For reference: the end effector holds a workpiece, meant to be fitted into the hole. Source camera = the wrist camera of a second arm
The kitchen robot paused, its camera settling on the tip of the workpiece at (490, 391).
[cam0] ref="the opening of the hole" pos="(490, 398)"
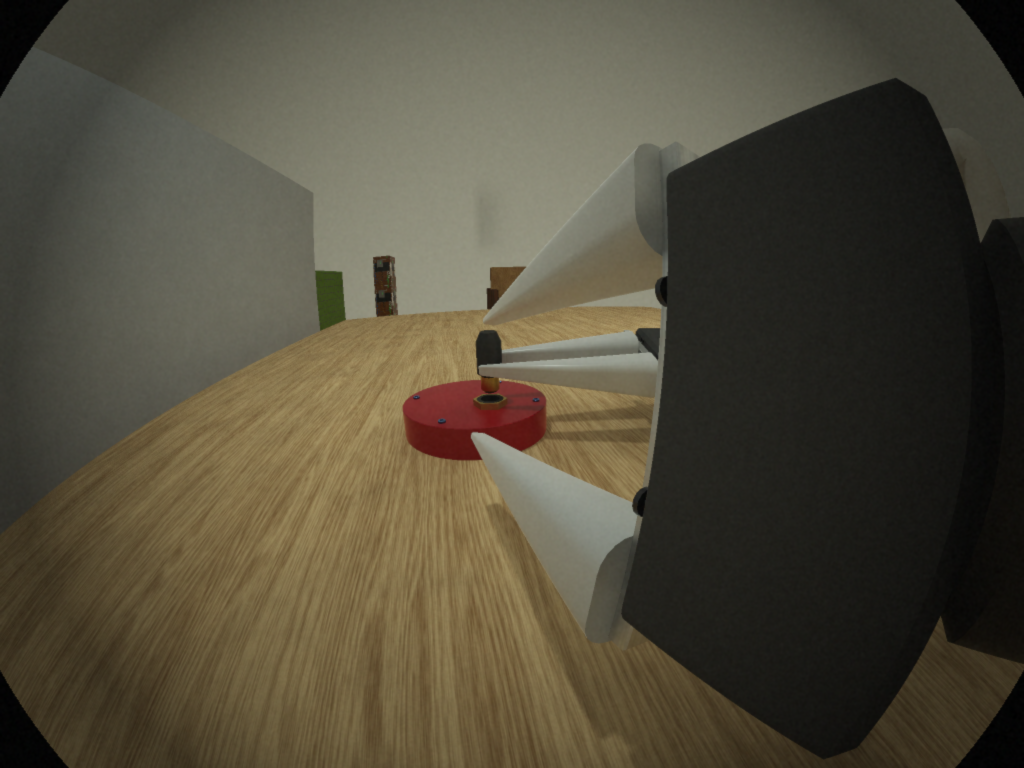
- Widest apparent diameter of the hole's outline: 19 px
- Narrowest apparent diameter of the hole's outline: 6 px
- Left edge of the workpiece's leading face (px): (484, 391)
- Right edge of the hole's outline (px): (499, 398)
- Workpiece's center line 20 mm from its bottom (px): (489, 364)
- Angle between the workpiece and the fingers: 90.1°
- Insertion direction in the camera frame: [0.02, 0.96, 0.29]
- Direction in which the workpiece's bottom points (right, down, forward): [0.02, 0.94, 0.34]
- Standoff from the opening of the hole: 4.5 mm
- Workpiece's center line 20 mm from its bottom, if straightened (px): (489, 364)
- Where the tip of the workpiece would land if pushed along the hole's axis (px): (490, 396)
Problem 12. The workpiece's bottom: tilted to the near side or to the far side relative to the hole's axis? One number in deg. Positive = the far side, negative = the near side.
+3.2
